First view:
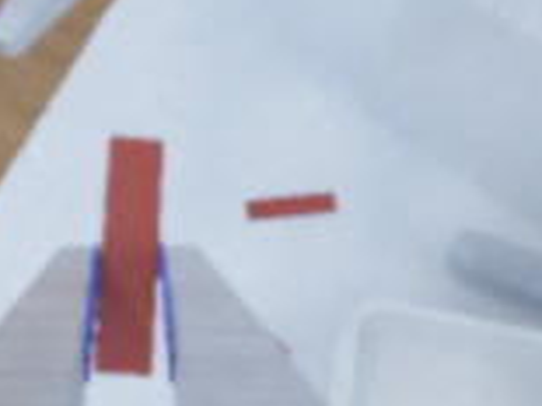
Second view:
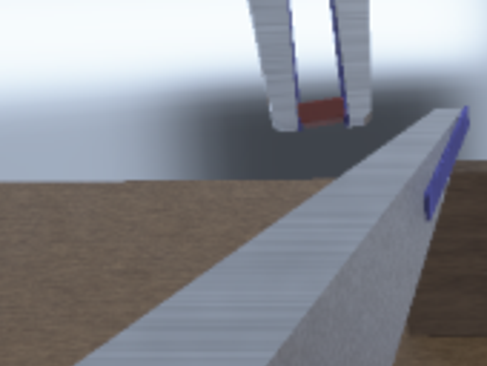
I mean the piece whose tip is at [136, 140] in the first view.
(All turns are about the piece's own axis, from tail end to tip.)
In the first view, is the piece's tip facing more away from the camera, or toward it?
Away
